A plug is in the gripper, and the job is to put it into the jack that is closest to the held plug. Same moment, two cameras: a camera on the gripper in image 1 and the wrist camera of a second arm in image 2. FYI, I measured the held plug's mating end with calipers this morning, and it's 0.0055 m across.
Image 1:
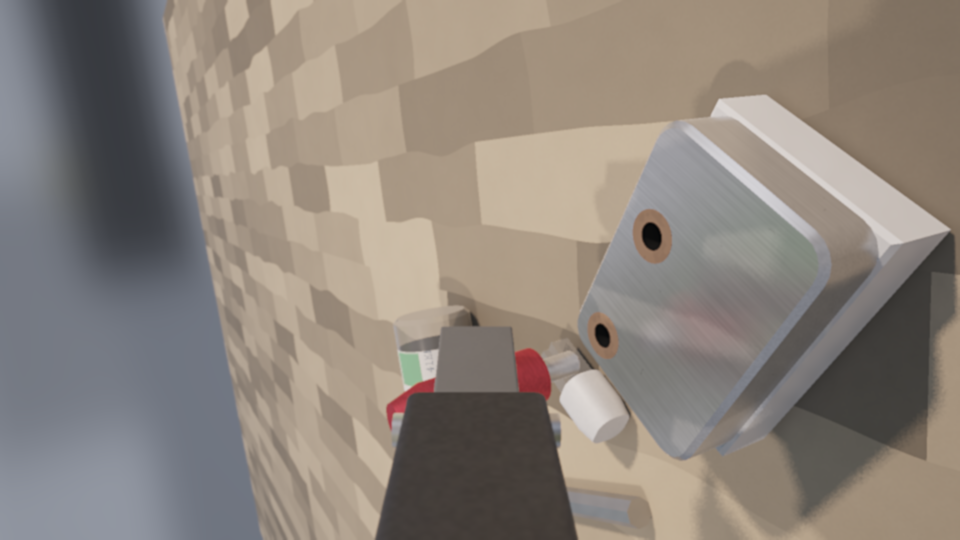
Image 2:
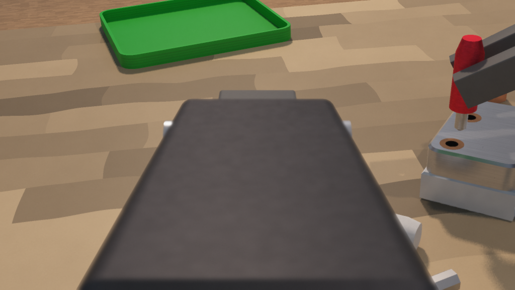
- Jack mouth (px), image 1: [602, 335]
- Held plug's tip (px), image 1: [574, 361]
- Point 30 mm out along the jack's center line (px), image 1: [493, 367]
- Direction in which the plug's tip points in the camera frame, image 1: [0.87, -0.21, 0.45]
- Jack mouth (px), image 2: [451, 143]
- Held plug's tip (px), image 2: [460, 128]
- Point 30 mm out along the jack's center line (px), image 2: [457, 86]
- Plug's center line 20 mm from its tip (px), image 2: [465, 89]
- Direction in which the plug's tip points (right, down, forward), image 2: [0.05, 0.86, 0.51]
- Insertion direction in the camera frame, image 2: [0.06, 0.87, 0.48]
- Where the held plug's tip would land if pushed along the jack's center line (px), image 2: [458, 147]
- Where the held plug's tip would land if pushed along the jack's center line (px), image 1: [608, 351]
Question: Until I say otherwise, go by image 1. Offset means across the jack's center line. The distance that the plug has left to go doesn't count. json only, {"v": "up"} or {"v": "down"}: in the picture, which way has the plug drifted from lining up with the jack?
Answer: {"v": "down"}
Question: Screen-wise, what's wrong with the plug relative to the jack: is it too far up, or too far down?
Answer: It's too far down on the screen.
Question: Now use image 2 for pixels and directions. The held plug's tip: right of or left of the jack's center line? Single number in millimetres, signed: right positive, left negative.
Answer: 3.0
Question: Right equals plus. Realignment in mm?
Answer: -3.0 mm
